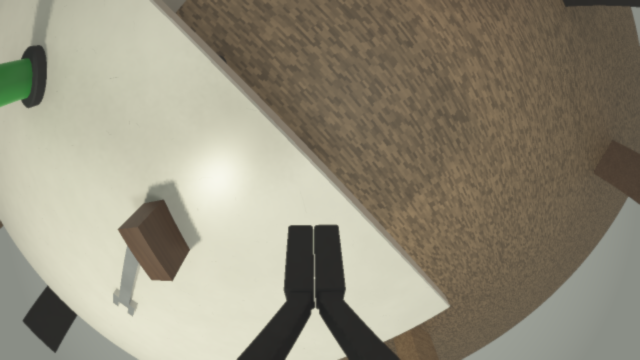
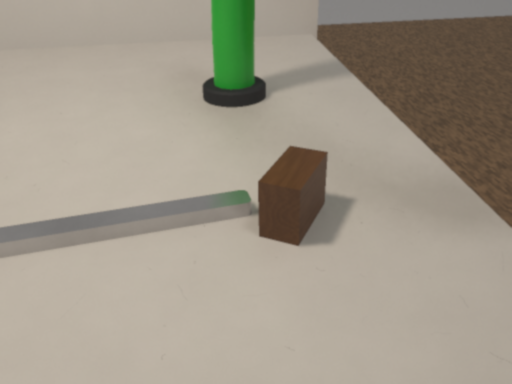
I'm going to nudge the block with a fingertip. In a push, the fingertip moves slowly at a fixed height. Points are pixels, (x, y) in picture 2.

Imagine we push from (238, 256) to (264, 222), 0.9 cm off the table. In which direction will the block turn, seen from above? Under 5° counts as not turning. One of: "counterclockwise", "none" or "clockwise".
clockwise
